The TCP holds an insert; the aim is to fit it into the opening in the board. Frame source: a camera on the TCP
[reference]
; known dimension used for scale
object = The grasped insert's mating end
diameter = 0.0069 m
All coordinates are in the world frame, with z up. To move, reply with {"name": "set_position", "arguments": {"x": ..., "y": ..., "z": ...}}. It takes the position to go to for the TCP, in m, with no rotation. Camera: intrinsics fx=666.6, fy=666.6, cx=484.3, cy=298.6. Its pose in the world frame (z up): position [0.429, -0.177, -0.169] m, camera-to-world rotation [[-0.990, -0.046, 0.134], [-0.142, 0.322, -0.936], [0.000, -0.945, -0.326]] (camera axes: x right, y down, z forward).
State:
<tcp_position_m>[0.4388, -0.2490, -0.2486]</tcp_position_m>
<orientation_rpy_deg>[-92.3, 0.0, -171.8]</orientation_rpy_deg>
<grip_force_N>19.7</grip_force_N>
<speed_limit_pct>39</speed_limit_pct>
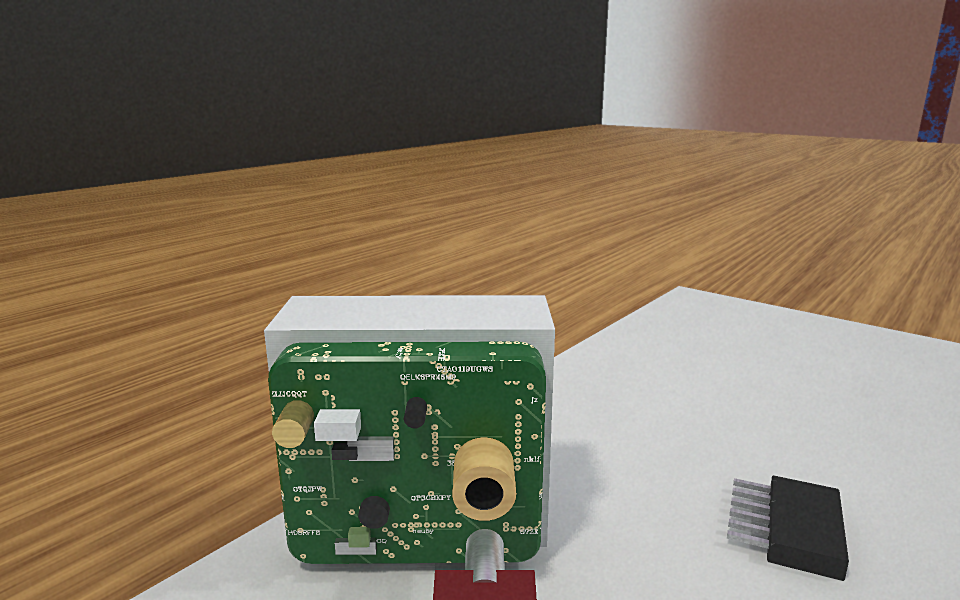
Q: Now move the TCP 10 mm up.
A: {"name": "set_position", "arguments": {"x": 0.4388, "y": -0.2490, "z": -0.2386}}
